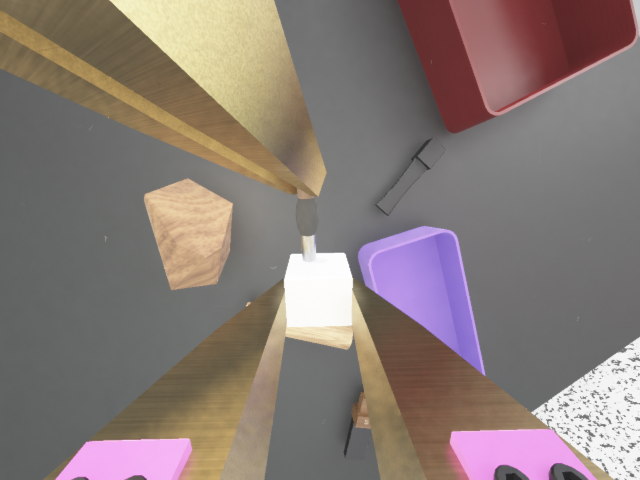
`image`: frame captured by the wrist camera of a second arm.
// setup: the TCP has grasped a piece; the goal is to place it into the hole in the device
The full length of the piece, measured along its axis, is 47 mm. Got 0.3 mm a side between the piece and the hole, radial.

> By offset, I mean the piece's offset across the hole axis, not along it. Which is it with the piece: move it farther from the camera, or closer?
Move it farther from the camera, 9 mm.
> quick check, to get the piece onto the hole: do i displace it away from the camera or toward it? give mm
away from the camera, 9 mm
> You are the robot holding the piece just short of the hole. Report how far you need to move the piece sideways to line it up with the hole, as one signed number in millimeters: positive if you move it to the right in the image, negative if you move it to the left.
+5 mm
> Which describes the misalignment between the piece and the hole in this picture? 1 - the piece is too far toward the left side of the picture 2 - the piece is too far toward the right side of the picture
1
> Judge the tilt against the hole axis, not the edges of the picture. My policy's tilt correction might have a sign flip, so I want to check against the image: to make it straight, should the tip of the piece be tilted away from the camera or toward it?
The tip should be tilted toward the camera.
